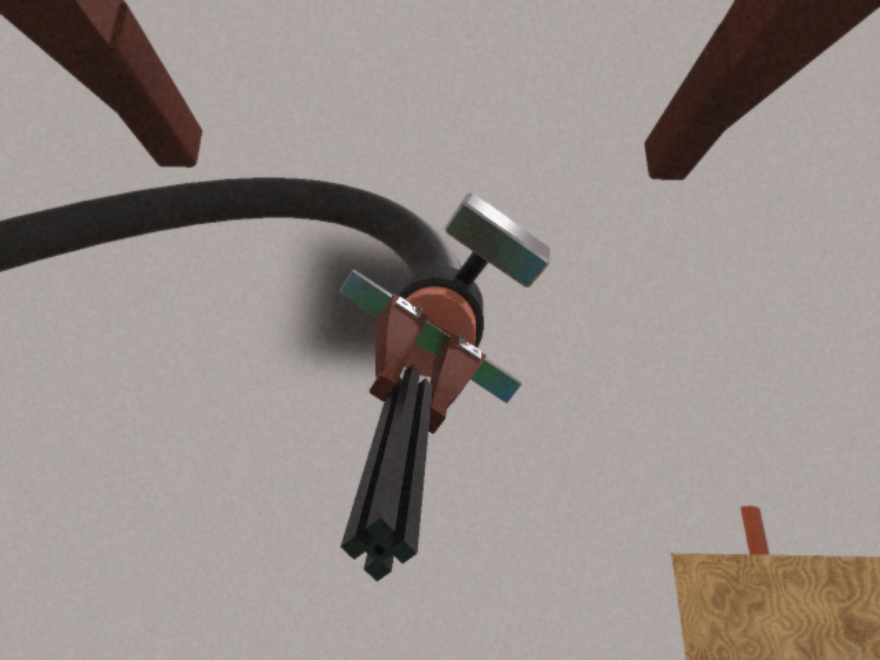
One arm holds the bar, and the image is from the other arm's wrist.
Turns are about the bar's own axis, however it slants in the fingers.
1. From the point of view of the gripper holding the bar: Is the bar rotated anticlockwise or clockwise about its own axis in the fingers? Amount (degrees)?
anticlockwise, 16°
